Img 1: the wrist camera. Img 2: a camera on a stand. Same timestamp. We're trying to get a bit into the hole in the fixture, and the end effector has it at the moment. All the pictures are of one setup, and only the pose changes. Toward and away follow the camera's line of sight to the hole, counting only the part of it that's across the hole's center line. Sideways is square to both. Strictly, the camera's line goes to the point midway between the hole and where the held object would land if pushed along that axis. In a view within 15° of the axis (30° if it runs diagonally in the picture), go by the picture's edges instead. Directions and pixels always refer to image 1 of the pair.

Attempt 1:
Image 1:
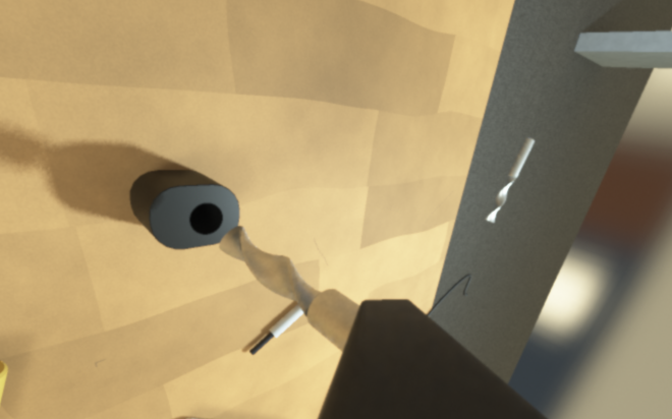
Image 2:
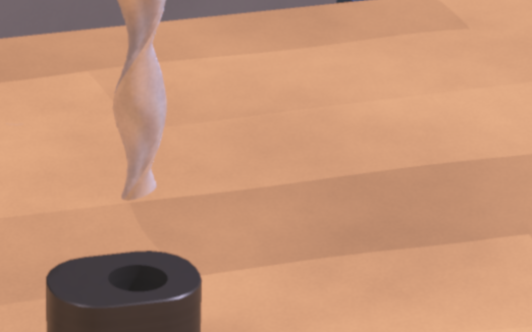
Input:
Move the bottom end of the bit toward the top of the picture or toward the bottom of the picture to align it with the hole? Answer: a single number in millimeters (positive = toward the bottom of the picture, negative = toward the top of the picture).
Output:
0.0
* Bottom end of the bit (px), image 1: [231, 237]
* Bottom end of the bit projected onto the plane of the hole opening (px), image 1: [206, 219]

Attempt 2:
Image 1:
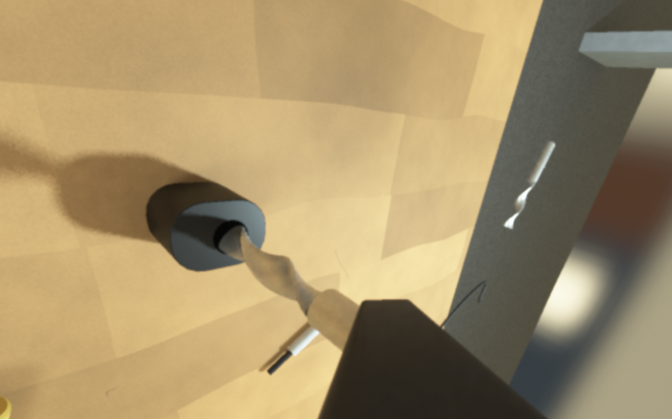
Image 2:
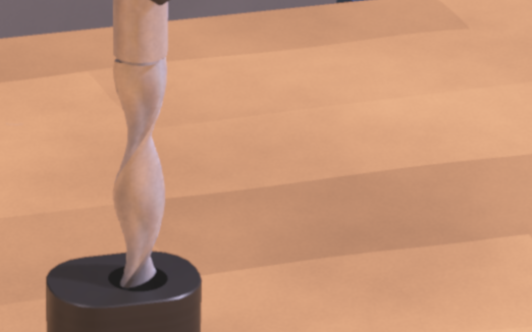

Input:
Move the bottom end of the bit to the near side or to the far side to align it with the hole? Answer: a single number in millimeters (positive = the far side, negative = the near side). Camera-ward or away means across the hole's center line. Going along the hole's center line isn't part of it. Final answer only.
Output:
0.0
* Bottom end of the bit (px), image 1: [231, 237]
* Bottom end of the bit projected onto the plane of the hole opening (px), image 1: [231, 237]

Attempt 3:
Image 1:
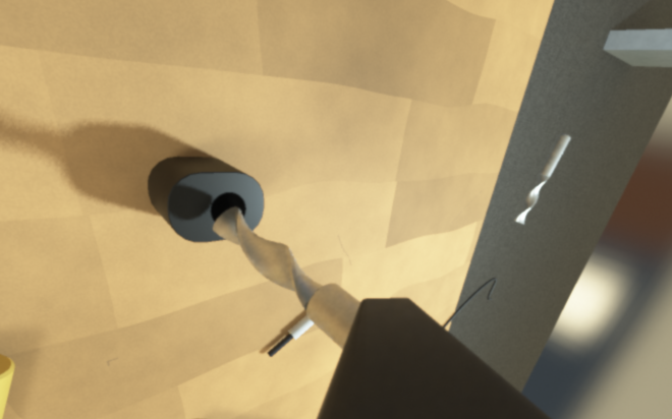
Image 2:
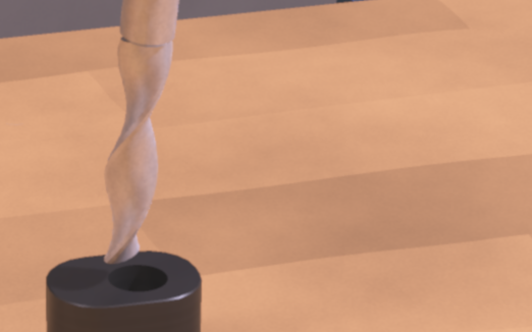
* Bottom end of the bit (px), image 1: [226, 219]
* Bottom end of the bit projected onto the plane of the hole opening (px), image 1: [218, 212]

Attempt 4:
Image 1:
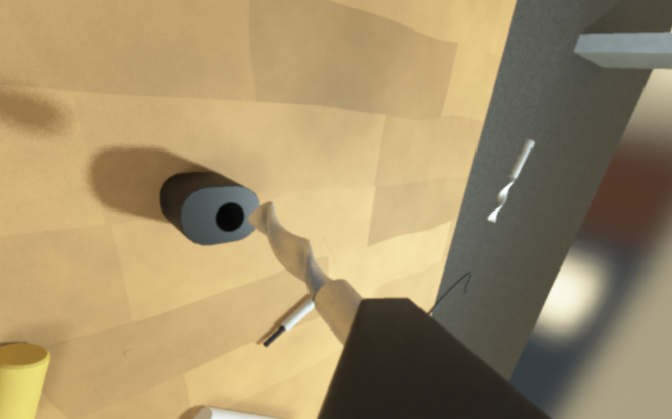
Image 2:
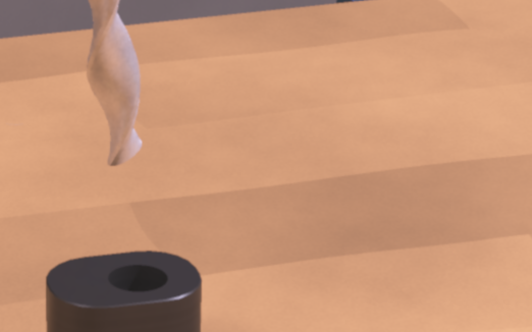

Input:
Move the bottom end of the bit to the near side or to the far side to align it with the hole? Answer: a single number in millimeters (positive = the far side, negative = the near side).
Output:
6.5
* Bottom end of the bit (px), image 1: [261, 212]
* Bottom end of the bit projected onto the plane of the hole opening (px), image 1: [229, 193]
